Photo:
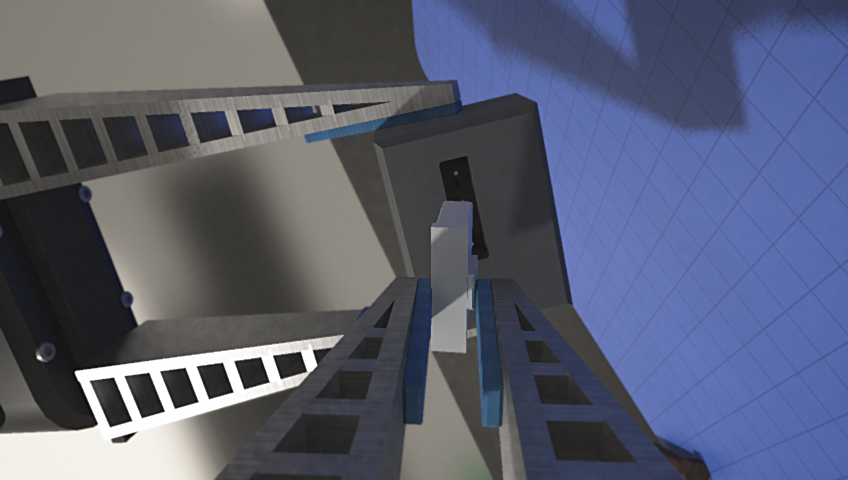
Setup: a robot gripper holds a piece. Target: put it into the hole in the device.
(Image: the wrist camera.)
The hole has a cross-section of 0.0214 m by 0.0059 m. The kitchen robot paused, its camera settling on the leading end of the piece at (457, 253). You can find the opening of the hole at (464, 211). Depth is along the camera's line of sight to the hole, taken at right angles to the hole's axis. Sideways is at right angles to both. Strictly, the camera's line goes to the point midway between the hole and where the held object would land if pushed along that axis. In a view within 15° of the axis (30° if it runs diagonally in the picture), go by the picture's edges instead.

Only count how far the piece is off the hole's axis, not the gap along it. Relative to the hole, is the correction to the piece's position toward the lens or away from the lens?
Toward the lens
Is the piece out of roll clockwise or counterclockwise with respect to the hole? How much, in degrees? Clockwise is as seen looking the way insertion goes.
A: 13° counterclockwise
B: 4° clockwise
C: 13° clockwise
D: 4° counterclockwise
C
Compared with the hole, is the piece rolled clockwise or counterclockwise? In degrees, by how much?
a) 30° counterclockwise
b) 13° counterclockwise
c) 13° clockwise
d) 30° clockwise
c
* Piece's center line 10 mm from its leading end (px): (452, 274)
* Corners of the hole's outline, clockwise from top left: (438, 162), (468, 155), (490, 257), (461, 264)
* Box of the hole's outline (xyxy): [438, 155, 490, 264]
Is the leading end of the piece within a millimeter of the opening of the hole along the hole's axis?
No
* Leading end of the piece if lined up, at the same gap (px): (469, 221)
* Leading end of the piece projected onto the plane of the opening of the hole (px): (453, 242)
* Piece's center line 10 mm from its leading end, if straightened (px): (463, 271)
